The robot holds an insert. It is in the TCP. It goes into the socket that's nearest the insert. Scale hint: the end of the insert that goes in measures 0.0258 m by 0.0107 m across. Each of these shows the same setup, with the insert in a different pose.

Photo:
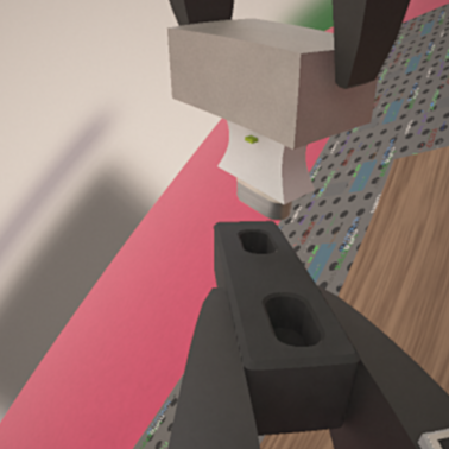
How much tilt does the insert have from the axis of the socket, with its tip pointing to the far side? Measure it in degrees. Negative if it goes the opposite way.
17

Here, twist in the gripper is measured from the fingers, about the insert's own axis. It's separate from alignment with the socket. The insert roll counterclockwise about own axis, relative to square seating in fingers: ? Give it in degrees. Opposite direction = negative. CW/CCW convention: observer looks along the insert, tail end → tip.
-3

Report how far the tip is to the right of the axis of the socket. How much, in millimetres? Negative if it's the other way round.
2

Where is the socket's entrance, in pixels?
(256, 240)

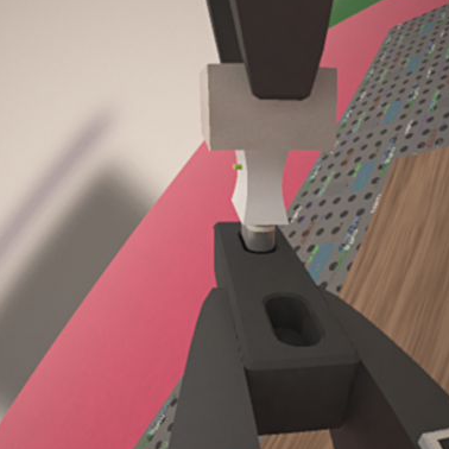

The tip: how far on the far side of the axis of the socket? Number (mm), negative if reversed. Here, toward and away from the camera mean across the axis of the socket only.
0

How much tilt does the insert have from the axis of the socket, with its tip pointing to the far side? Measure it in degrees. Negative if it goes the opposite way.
0

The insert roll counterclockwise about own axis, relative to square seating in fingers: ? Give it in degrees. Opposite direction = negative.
0

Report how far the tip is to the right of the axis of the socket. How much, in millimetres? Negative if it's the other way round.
0

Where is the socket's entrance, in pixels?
(256, 240)

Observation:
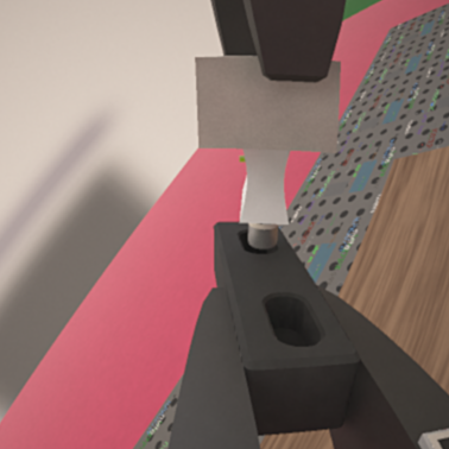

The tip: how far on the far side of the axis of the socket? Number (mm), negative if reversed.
-5

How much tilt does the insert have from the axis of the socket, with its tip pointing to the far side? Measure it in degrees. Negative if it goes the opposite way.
5

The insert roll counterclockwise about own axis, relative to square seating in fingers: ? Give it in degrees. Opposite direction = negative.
-10

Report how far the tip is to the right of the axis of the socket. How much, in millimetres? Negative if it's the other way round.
2

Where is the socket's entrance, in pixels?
(256, 240)

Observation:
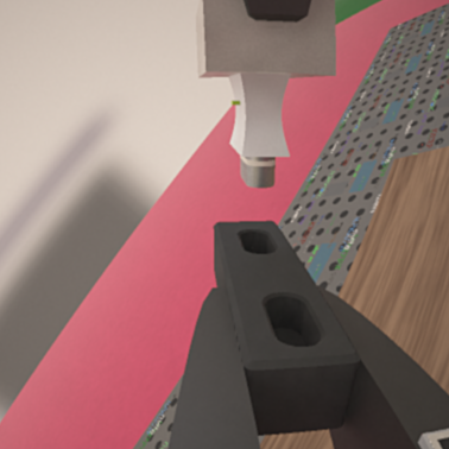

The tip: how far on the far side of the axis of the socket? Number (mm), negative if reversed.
0

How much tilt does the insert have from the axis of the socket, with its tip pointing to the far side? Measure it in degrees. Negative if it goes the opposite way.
1

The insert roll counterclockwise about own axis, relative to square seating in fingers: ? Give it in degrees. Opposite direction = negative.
0

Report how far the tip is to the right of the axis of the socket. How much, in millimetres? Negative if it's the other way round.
-1

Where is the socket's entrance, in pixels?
(256, 240)

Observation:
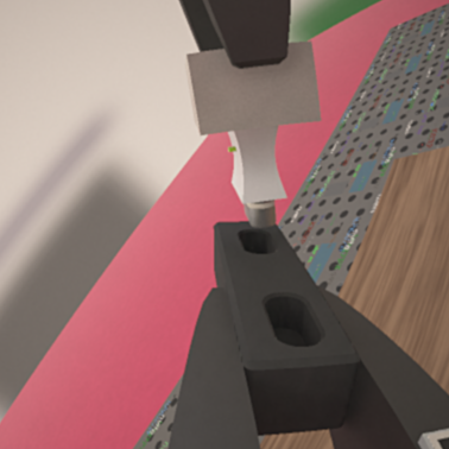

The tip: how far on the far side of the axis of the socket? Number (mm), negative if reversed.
8

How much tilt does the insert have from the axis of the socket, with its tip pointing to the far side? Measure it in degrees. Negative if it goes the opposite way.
2

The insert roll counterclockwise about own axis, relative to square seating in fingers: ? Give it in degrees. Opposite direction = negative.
0

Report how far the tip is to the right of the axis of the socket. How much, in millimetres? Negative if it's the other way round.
1

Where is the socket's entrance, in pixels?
(256, 240)

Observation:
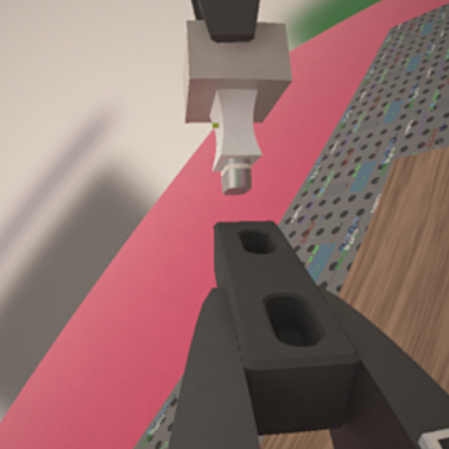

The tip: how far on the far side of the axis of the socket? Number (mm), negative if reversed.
18

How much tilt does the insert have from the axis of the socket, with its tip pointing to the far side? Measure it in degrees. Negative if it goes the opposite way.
-21

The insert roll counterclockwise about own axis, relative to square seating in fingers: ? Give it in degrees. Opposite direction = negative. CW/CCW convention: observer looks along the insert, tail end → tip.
7

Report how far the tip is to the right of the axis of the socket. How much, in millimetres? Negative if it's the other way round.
-9

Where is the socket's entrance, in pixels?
(256, 240)

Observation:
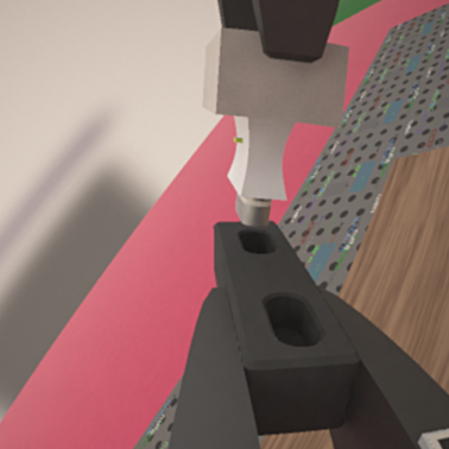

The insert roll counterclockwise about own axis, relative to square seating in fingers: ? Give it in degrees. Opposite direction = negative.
0

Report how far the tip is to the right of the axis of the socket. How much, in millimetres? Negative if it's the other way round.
-3

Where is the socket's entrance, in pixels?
(256, 240)

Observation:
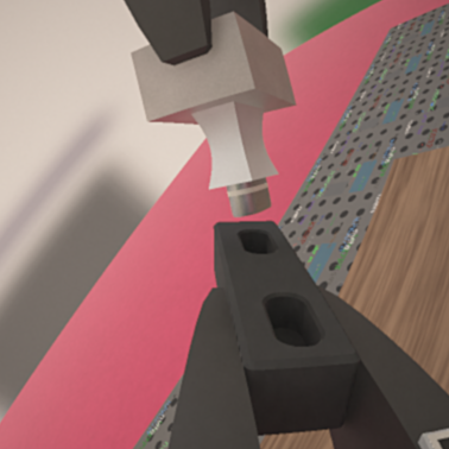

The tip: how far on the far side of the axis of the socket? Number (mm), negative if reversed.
-1

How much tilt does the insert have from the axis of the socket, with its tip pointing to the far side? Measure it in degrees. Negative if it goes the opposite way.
-11

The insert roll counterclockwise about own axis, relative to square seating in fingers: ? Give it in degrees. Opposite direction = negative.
0

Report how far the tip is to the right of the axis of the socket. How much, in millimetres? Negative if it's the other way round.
-2

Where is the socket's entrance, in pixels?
(256, 240)
